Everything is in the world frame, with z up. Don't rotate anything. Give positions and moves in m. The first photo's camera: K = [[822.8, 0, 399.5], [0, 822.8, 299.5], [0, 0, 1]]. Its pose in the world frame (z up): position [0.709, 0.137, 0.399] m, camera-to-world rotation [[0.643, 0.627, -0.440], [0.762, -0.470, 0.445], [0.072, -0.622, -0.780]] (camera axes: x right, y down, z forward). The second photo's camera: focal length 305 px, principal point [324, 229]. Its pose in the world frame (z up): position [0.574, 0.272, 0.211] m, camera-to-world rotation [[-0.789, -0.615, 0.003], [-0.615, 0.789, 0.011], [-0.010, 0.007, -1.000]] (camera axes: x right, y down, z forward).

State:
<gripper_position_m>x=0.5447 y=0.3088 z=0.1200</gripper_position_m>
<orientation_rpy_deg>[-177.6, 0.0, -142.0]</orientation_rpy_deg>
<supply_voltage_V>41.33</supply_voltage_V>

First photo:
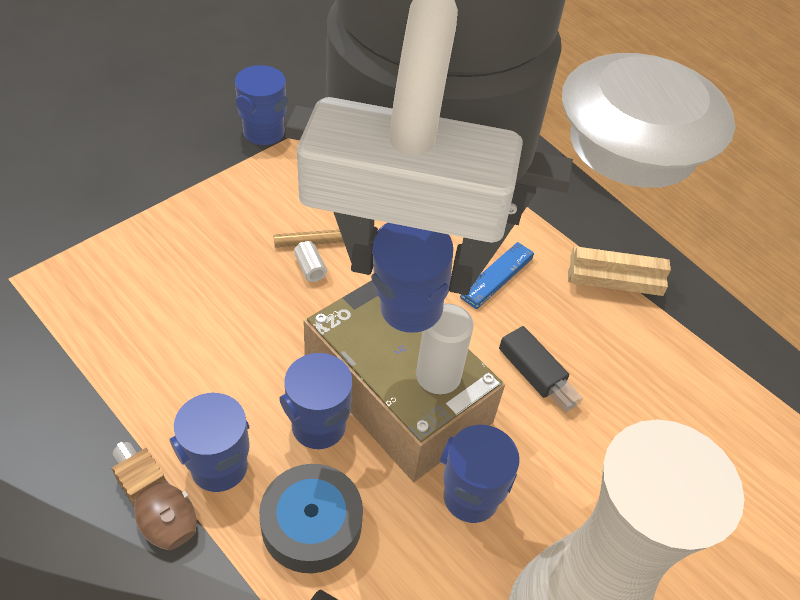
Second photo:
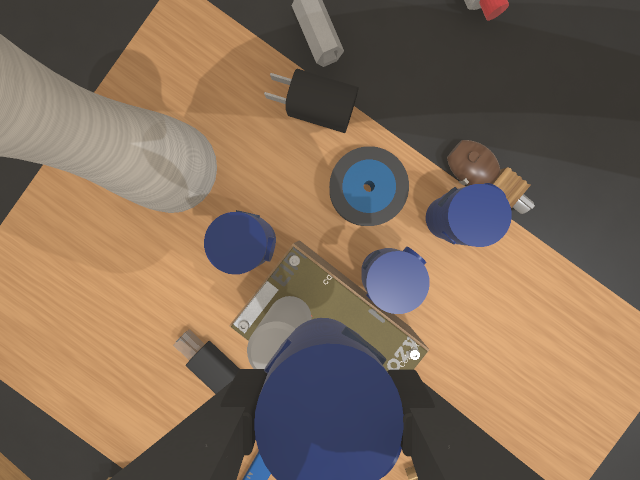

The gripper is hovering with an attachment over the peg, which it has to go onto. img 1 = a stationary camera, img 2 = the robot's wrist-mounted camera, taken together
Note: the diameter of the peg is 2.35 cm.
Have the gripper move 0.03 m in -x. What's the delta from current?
x=-0.0300 y=0.0000 z=0.0000

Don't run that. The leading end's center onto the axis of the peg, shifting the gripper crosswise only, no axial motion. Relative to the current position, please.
x=0.0144 y=0.0117 z=0.0000
